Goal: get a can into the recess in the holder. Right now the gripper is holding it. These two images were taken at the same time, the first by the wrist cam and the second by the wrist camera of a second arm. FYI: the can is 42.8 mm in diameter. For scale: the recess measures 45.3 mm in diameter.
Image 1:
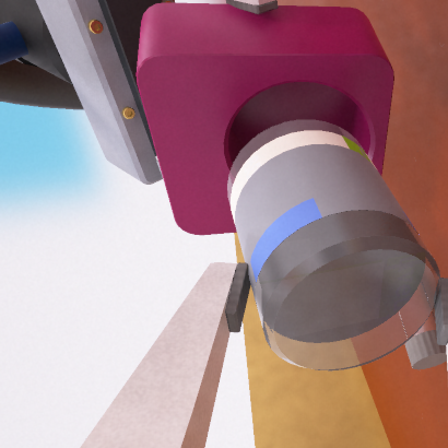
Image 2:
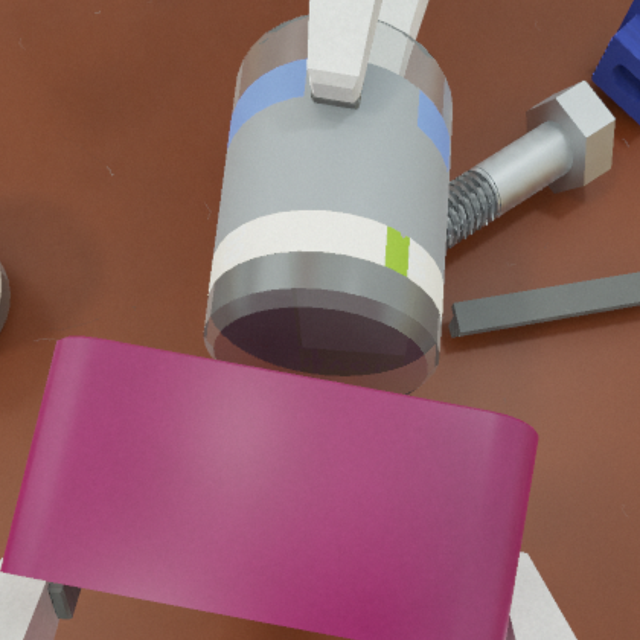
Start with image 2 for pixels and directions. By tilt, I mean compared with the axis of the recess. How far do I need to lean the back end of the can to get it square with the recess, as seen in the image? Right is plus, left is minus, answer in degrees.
6°
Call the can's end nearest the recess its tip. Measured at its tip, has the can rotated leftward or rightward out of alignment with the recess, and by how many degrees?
Rightward, 6°
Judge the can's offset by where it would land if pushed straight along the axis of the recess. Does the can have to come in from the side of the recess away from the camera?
No
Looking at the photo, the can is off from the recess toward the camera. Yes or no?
Yes
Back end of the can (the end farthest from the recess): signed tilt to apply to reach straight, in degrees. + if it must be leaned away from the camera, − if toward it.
-6°
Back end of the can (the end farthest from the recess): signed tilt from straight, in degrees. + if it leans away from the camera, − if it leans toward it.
6°
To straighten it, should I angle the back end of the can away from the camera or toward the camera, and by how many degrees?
Toward the camera, 6 degrees
